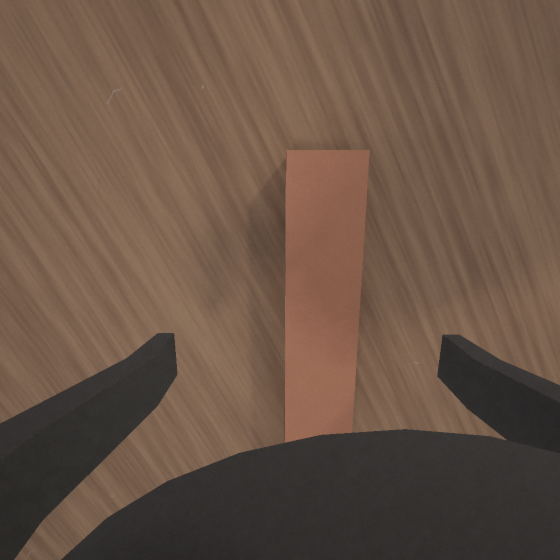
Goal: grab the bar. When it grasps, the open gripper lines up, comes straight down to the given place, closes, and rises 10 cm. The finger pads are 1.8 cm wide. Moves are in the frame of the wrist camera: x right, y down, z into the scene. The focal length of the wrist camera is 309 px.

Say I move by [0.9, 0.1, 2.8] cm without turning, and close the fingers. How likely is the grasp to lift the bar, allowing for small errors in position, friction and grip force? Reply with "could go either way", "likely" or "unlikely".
could go either way

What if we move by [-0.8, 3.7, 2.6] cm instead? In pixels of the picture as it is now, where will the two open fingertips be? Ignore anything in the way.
[176, 418] and [394, 420]

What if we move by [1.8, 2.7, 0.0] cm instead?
[221, 423] and [485, 425]
